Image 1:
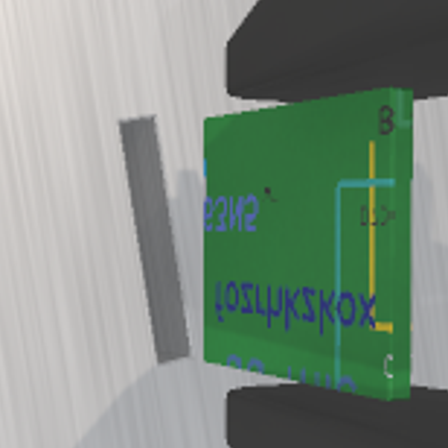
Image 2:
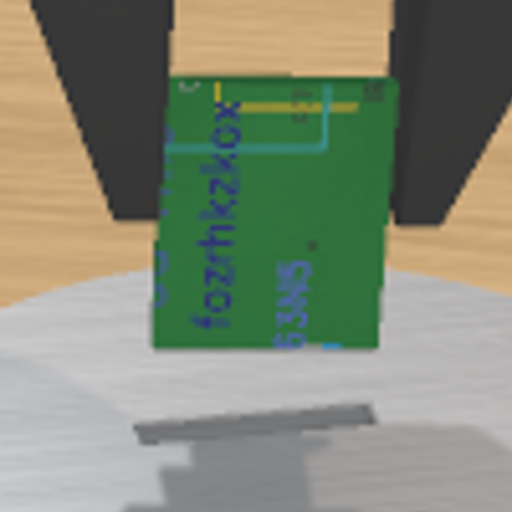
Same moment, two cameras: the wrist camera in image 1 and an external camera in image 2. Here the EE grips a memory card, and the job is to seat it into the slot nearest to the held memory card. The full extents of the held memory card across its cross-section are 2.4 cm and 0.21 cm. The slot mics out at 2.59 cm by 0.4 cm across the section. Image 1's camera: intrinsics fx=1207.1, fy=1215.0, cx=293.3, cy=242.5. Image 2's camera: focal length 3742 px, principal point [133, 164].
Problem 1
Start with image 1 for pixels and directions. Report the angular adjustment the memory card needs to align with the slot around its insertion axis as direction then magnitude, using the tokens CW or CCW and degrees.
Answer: CCW 9.9
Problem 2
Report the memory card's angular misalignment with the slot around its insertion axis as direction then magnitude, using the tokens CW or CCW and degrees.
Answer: CW 9.9
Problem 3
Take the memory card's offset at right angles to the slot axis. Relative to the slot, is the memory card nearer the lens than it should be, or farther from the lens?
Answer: Farther
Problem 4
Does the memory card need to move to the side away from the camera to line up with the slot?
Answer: No
